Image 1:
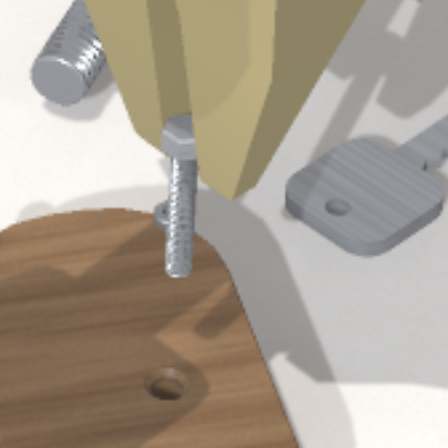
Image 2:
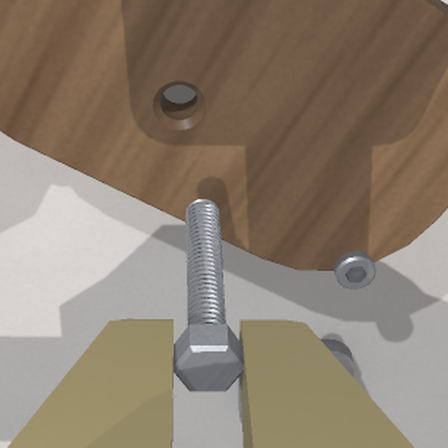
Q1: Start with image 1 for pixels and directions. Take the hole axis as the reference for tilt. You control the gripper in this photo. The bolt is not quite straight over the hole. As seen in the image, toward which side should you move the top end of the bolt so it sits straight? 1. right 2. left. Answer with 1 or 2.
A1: 2

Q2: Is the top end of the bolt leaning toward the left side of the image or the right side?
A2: Right side

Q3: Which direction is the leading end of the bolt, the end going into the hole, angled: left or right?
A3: left

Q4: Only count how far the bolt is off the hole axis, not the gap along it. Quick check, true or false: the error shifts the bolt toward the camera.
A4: False

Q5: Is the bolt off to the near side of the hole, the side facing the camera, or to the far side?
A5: far

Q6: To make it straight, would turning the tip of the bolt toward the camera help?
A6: No

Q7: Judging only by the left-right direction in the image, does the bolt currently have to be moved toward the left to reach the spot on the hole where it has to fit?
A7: Yes
